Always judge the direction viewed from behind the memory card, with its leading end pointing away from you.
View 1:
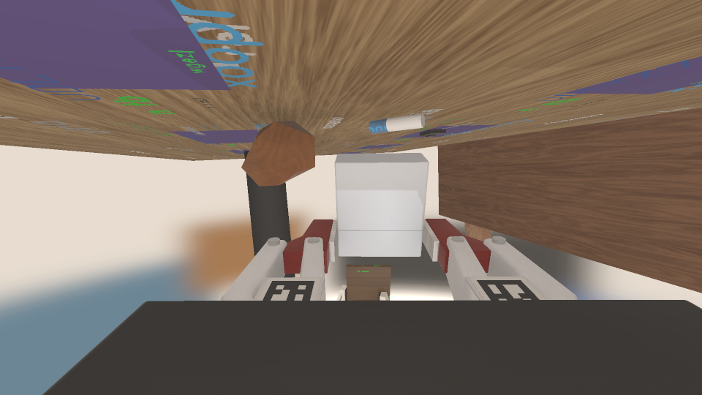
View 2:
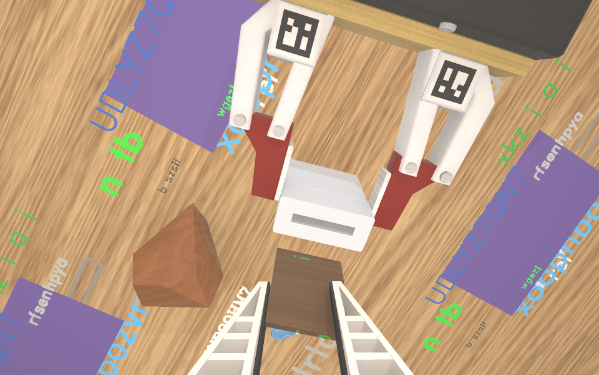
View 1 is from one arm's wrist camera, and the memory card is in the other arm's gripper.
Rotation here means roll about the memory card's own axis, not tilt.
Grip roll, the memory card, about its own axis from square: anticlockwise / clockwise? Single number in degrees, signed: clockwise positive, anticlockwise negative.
15

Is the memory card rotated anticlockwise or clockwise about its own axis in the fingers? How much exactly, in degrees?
15° clockwise
